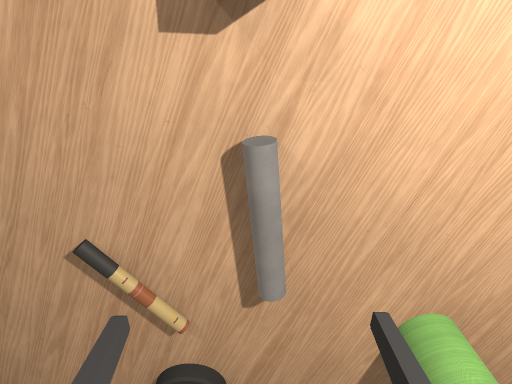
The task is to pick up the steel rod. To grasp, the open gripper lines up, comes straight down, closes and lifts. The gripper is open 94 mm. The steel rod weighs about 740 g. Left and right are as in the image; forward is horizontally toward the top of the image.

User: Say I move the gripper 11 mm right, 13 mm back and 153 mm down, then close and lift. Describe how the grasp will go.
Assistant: It swings in the fingers, since they grip too far from its center of mass.

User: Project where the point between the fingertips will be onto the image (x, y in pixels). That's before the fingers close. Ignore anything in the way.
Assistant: [263, 185]

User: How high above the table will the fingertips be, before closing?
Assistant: 13 mm

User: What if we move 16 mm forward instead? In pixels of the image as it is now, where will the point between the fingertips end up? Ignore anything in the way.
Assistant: [250, 289]

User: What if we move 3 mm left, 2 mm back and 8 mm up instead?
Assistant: [242, 342]
